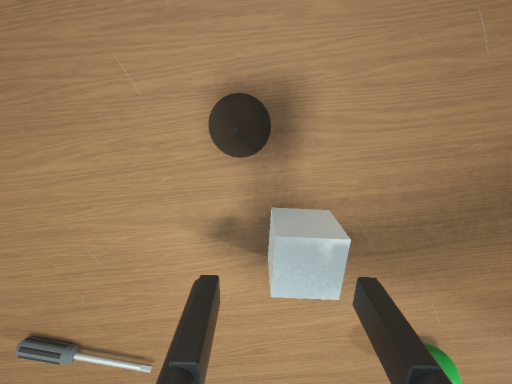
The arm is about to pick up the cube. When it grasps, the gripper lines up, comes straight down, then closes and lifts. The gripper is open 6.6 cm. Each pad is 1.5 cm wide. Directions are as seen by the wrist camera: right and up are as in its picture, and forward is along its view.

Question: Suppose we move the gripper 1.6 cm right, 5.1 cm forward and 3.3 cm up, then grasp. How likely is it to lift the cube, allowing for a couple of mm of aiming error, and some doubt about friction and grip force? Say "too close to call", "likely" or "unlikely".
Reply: too close to call

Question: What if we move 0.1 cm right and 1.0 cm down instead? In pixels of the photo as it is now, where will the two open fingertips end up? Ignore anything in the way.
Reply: [221, 309] and [355, 311]

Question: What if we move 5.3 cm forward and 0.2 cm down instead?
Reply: [231, 261] and [323, 262]

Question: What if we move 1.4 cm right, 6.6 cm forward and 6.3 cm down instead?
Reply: [251, 335] and [336, 337]

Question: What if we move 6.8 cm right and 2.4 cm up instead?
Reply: [357, 241] and [491, 243]

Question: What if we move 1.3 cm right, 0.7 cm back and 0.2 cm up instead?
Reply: [245, 290] and [389, 292]

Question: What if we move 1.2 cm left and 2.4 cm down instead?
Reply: [194, 338] and [329, 340]

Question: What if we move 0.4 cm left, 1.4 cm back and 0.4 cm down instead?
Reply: [206, 313] and [359, 316]
